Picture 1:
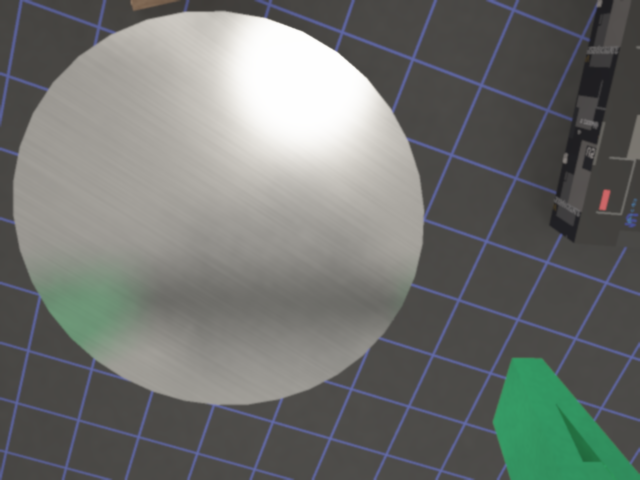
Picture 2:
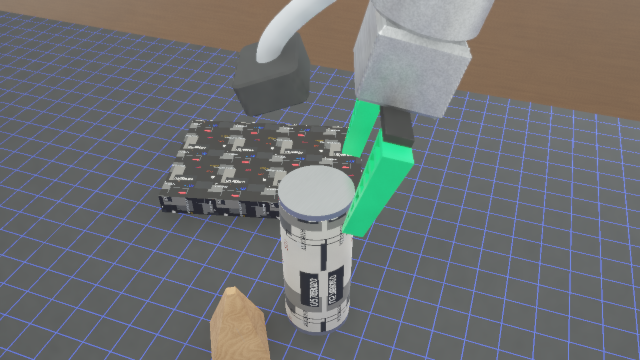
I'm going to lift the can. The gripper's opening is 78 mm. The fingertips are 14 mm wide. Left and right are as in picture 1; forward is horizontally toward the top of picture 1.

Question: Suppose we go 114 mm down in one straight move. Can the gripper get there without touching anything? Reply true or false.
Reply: false
